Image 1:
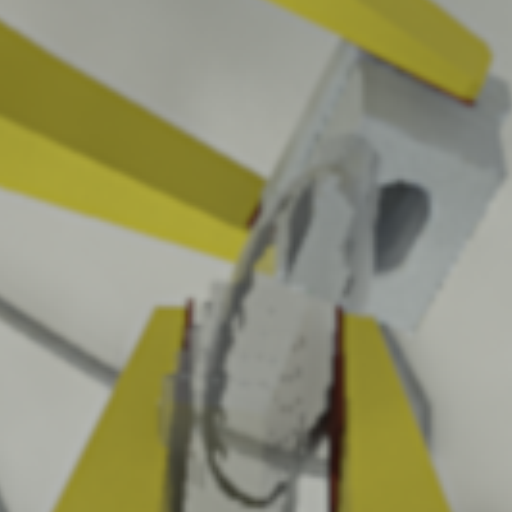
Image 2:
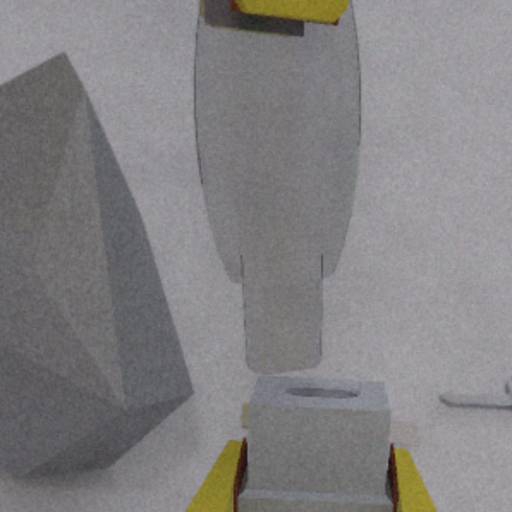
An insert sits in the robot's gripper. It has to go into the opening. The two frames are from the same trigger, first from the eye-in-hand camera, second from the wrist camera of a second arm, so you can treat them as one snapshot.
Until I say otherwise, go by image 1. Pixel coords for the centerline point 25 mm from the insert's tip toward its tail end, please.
(309, 283)
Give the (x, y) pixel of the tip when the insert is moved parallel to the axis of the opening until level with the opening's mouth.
(346, 158)
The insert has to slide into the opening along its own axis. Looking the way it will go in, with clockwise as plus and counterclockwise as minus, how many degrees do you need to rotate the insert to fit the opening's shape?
+22°
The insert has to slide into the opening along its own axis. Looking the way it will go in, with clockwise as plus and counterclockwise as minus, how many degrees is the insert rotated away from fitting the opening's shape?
-22°
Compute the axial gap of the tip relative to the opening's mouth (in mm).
6.3
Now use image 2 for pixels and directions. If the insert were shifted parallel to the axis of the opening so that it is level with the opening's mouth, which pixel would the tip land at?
(283, 402)
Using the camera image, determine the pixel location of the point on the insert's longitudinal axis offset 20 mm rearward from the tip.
(282, 233)
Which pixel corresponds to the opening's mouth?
(321, 390)
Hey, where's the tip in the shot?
(284, 363)
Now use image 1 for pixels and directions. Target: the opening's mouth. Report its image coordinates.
(388, 230)
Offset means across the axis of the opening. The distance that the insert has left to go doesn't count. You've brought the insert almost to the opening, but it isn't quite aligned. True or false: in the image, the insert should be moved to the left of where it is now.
False
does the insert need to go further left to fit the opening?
no
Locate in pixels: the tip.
(347, 186)
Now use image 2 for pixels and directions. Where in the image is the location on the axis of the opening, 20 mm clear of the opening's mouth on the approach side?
(326, 269)
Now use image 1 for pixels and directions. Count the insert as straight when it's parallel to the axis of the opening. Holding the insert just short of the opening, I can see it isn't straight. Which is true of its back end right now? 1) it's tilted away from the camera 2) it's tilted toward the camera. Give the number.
2
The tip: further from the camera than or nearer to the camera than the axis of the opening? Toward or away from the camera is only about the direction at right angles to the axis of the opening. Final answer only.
nearer
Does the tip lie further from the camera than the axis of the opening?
no
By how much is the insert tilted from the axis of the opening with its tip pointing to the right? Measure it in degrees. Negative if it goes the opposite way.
9
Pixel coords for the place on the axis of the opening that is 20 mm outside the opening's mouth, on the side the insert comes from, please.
(395, 326)
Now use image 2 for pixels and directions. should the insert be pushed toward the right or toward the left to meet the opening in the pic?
toward the right
